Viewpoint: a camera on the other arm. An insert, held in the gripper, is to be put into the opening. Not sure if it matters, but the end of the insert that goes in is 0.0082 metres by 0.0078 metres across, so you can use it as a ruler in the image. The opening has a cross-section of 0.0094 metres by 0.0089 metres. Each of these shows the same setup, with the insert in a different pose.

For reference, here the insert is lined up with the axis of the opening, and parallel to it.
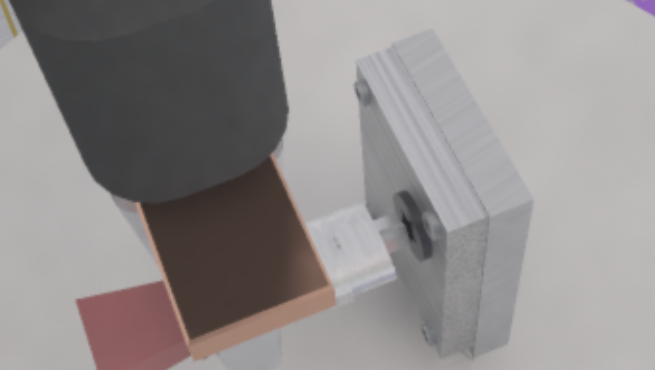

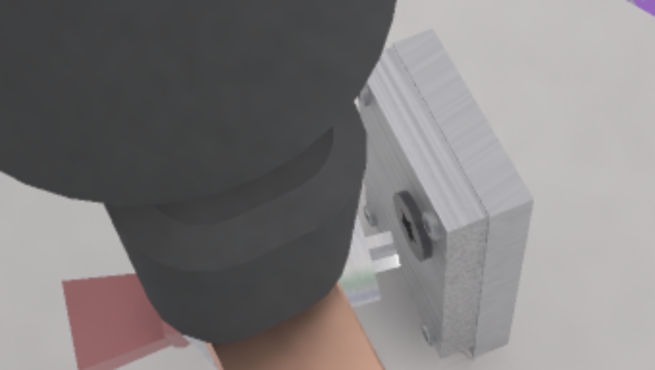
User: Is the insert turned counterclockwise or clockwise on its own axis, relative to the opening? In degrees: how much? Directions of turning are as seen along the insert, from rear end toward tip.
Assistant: clockwise, 12 deg
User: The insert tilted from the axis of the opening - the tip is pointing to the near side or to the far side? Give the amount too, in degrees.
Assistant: near side, 4 deg
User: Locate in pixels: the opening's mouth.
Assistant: [408, 227]
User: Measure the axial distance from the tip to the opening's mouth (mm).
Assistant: 5 mm
